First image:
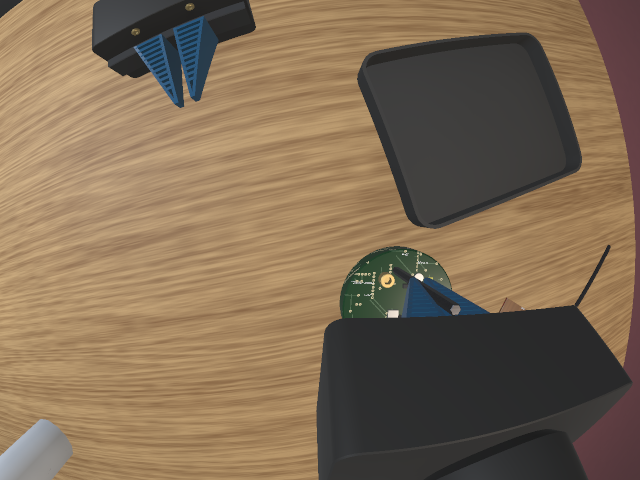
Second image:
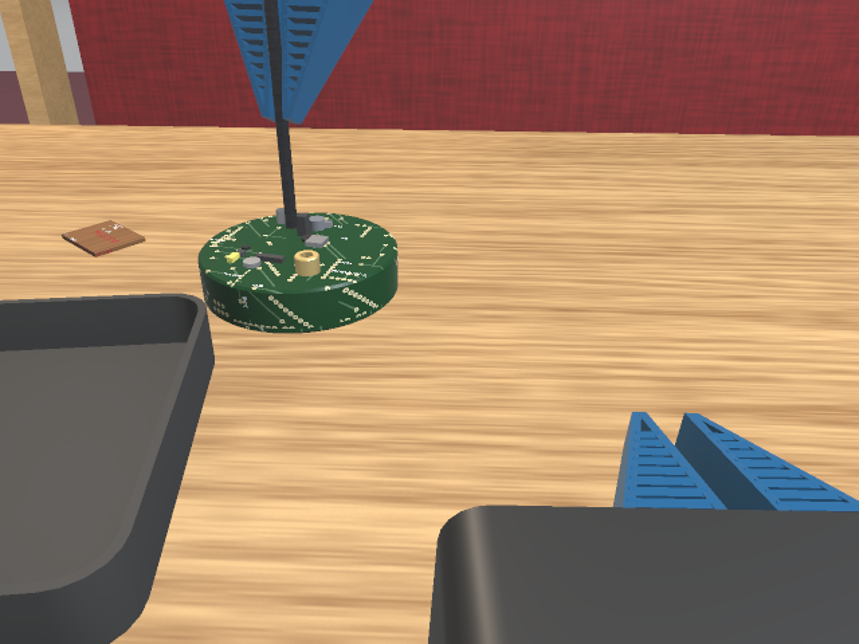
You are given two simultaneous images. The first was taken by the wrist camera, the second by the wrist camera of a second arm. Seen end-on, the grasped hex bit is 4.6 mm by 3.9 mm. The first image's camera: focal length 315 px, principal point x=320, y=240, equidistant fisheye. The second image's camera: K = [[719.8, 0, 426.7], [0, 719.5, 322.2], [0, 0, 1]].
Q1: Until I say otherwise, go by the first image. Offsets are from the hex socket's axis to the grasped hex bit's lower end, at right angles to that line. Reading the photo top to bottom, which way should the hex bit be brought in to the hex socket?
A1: Toward the bottom
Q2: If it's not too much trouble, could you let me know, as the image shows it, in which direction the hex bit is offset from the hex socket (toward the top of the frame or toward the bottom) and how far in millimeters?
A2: Toward the top of the frame, 9 mm
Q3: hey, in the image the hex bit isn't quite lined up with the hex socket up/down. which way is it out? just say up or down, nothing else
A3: up
